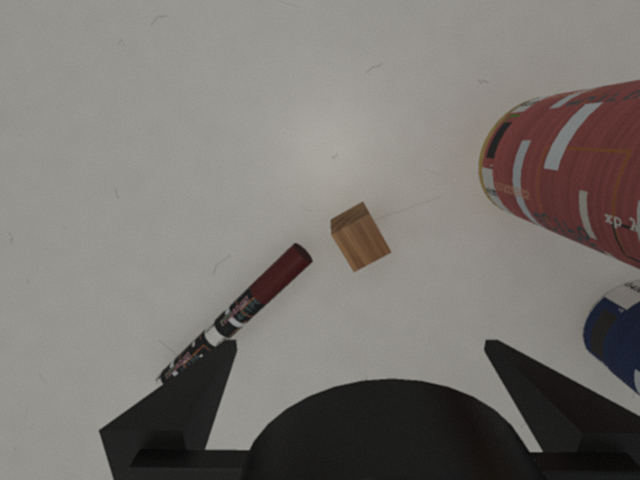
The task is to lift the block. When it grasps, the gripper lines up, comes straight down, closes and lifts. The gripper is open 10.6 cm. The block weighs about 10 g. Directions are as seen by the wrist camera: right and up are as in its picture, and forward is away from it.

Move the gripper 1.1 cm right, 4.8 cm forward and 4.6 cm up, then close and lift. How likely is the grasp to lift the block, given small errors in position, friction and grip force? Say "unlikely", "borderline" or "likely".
likely

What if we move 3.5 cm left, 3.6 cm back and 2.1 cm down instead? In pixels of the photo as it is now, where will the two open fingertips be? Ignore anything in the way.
(97, 448) and (432, 450)

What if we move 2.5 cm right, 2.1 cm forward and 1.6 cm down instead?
(298, 362) and (513, 363)

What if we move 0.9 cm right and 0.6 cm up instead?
(257, 330) and (506, 330)

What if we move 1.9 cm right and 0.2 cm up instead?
(280, 339) and (529, 339)
